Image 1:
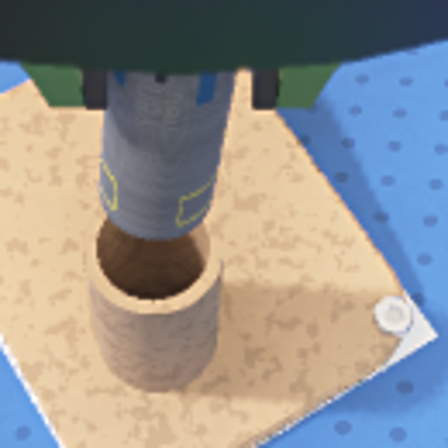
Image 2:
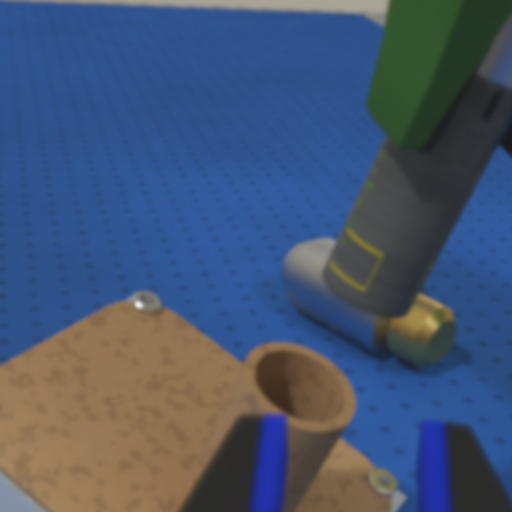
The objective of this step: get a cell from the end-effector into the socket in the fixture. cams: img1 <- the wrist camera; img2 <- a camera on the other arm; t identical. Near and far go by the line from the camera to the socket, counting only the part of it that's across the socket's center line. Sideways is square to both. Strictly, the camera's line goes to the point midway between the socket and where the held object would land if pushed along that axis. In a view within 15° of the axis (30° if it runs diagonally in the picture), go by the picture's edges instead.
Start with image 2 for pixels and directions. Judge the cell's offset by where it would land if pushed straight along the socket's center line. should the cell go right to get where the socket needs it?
no
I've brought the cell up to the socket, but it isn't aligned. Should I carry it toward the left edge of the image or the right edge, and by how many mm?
The left edge, 1.8 mm
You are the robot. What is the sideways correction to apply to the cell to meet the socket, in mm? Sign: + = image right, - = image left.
-1.8 mm
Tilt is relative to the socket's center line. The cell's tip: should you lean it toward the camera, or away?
away
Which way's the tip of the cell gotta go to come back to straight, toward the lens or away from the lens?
Away
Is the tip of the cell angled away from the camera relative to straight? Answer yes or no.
no
